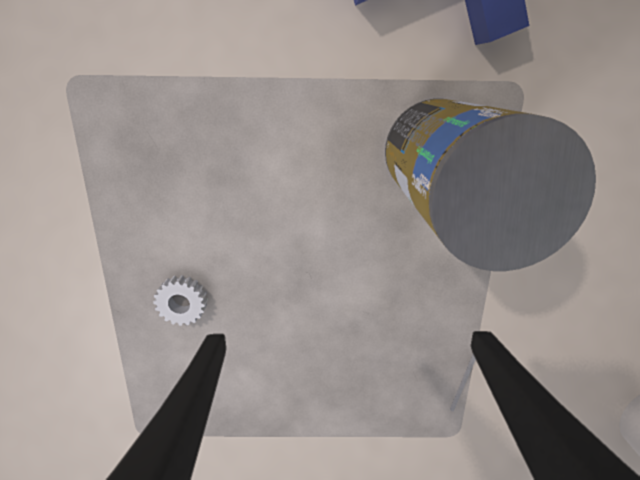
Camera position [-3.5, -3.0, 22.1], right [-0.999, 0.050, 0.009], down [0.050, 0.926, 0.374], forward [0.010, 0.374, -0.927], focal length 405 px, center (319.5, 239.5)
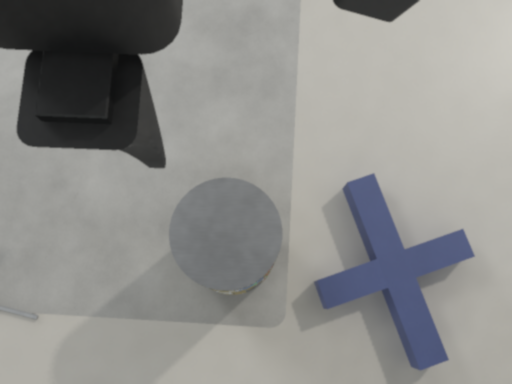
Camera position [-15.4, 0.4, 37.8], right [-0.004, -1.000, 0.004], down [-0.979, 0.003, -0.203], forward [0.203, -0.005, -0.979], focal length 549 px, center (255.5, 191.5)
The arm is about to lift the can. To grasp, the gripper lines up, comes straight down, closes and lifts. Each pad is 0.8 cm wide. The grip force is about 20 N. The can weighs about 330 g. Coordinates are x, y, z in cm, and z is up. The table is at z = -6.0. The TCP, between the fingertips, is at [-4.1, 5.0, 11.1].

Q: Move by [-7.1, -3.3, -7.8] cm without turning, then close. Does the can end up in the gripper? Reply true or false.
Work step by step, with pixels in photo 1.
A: Open fingertips: [401, 175] and [570, 173]
Their height above the table: 9.3 cm
Way in: clear.
The fingers overlap it by 2.9 cm from their tips.
Width at the pads: 6.5 cm
Once gripped, the pads press on it head-on.
Weight: about 330 g
Center of mass: [462, 167], 0.4 cm horizontally from the middle of where it's gripped
The pads can hold that.
Answer: true
